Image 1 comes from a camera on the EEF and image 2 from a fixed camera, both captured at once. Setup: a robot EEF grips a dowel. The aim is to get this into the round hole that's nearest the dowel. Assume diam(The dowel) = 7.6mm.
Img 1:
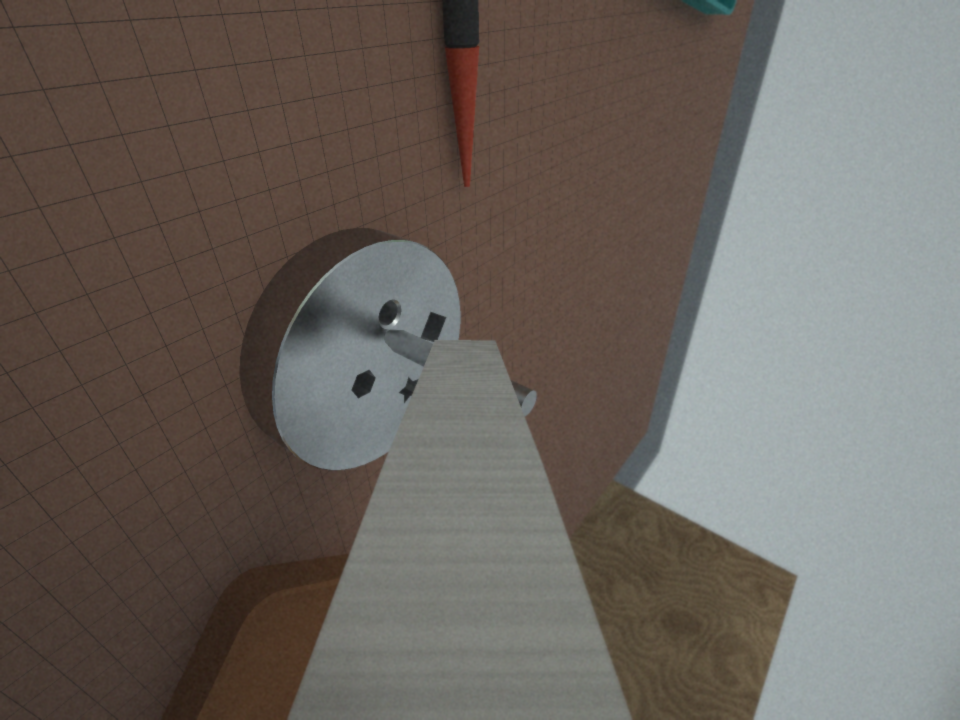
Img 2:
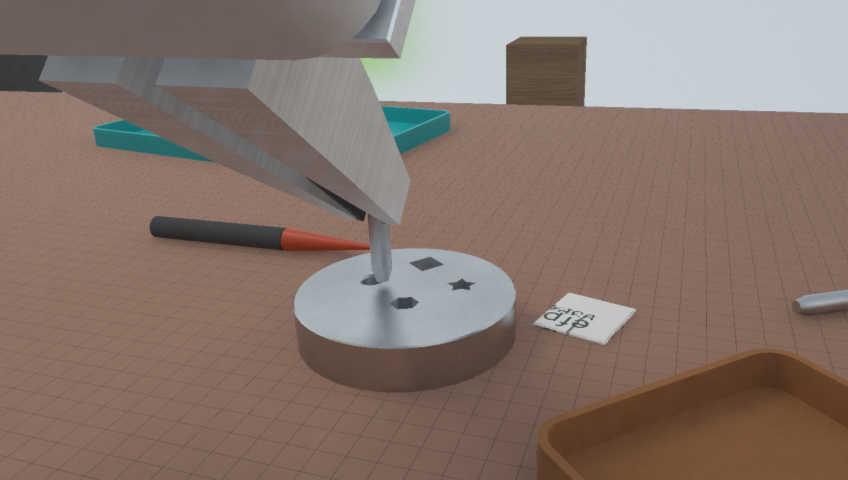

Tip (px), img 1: (389, 336)
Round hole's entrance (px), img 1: (390, 314)
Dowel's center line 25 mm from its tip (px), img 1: (448, 364)
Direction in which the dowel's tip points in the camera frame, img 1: [-0.79, -0.36, 0.50]
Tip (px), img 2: (382, 279)
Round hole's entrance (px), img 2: (371, 279)
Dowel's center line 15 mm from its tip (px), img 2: (380, 241)
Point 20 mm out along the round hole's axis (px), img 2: (368, 229)
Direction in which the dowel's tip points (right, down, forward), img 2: [0.04, 0.93, 0.37]
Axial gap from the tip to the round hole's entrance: 2.2 mm
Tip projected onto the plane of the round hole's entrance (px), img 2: (383, 285)
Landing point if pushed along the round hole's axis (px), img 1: (385, 334)

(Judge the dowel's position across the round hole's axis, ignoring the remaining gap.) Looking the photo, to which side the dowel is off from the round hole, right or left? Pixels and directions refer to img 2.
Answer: Right

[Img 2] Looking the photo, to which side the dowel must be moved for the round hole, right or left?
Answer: Left

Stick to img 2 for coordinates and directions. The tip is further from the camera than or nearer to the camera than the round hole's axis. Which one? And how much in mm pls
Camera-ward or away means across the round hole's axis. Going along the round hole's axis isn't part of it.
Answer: Nearer, 5.4 mm

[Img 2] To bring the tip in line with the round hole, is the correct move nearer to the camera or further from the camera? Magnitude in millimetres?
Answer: Further, 5.4 mm

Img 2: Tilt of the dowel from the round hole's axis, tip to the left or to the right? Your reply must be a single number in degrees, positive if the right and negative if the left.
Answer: 0
